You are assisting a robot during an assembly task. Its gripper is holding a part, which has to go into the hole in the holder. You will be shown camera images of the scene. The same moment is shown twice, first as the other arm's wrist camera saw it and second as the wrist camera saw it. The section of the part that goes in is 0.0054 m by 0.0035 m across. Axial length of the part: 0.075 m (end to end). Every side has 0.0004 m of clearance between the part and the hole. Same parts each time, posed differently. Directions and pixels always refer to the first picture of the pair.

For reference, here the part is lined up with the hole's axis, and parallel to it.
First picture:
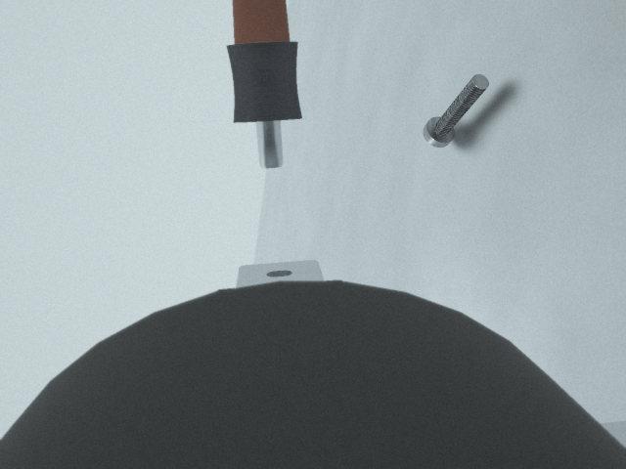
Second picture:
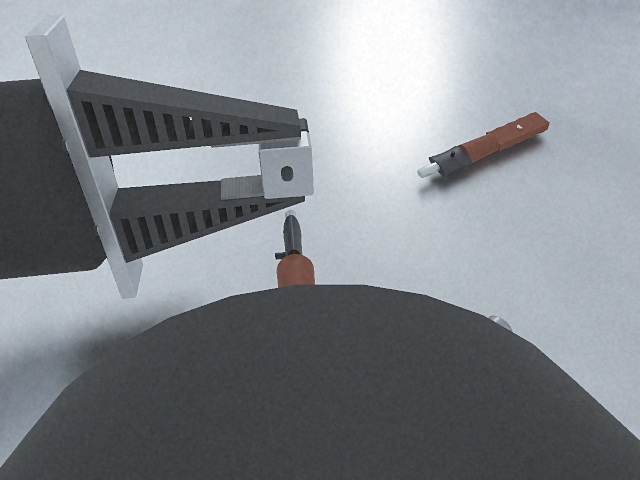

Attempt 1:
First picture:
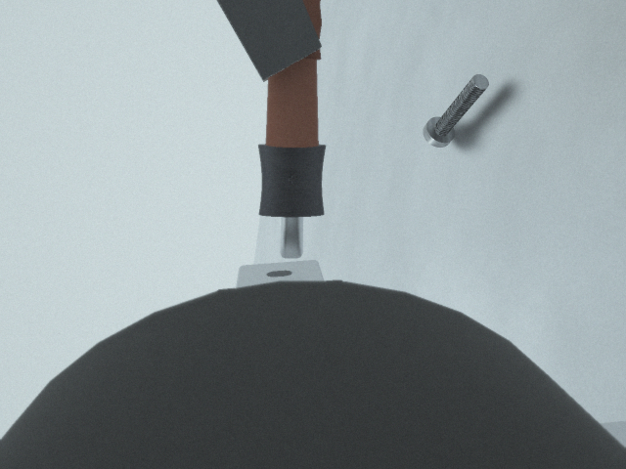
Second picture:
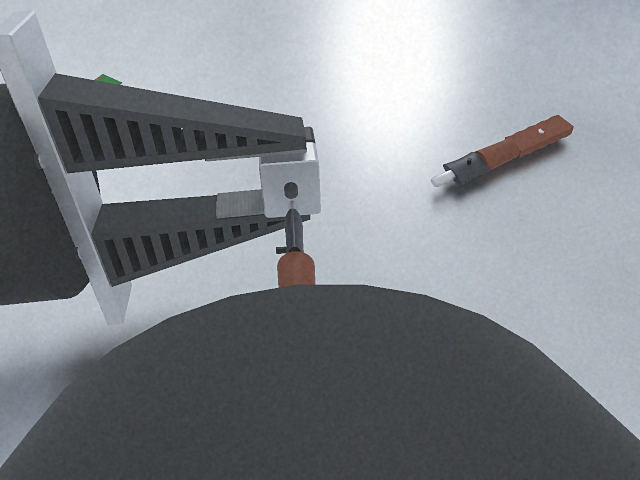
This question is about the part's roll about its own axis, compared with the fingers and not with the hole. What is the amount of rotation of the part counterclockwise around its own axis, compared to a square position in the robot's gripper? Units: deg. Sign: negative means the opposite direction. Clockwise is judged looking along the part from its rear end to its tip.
0

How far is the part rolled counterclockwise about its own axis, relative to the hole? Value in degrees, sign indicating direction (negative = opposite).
0

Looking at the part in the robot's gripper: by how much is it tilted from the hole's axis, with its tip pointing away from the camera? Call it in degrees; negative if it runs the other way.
1

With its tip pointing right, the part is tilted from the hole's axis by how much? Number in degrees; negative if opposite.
-4

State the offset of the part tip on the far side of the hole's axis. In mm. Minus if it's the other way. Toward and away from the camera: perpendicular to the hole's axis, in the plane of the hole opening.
0.1

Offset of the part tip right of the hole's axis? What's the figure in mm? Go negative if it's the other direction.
3.1
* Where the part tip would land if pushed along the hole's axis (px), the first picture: x=292, y=272
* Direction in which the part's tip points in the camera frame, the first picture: [-0.02, 0.96, 0.28]

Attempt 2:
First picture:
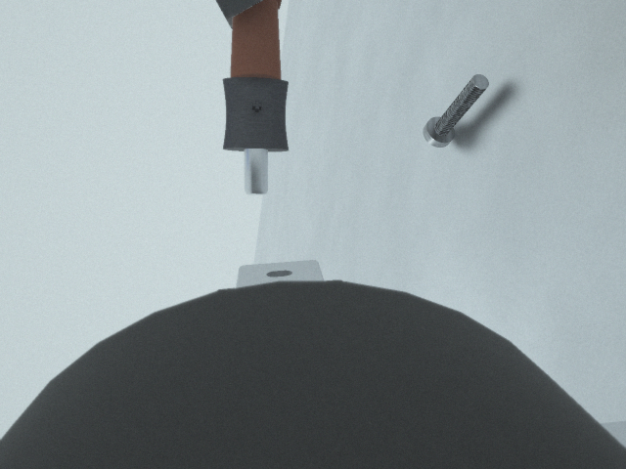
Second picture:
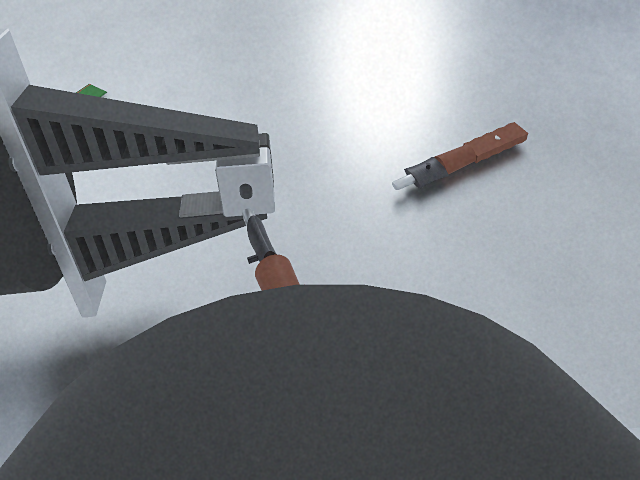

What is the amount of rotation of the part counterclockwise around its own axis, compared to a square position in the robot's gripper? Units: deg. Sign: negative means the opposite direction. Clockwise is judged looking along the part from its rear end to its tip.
5

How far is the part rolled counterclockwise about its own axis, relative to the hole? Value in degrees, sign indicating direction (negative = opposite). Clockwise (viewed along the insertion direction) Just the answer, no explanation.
5

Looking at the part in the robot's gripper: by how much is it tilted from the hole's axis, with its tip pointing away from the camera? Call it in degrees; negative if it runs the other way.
-16

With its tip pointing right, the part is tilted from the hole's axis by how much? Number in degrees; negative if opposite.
-4

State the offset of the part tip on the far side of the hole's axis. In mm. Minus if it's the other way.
1.4

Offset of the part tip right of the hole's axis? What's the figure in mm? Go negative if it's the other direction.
-3.9
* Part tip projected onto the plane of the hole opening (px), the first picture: x=262, y=273
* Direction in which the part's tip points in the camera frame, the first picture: [0.00, 1.00, -0.01]

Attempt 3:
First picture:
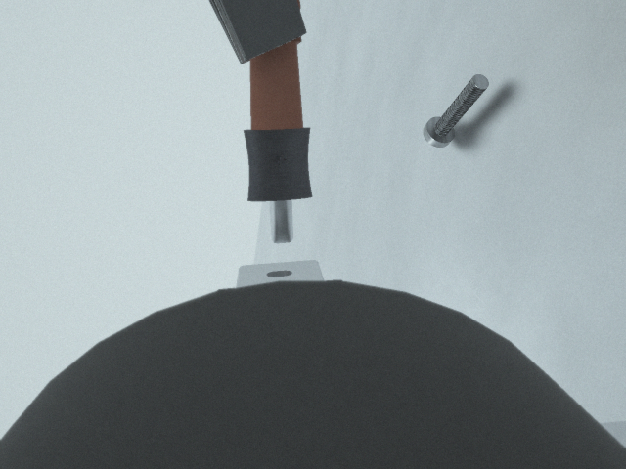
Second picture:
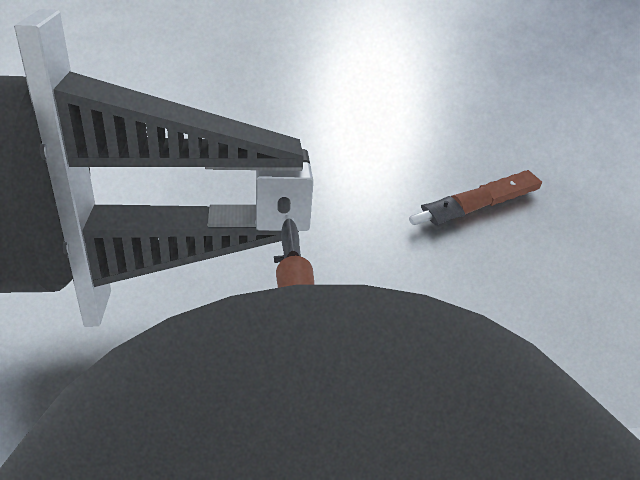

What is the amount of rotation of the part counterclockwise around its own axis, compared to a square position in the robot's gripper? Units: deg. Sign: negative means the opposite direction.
0

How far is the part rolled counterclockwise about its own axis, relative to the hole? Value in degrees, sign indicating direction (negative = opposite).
7

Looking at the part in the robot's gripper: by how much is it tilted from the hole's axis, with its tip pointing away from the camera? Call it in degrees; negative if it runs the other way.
-1

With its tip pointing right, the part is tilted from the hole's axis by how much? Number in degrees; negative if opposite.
-1

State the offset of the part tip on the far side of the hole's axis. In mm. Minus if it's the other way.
1.0

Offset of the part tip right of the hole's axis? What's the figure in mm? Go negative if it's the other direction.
1.2
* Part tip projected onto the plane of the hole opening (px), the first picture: x=284, y=271
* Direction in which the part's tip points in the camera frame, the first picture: [0.03, 0.97, 0.24]
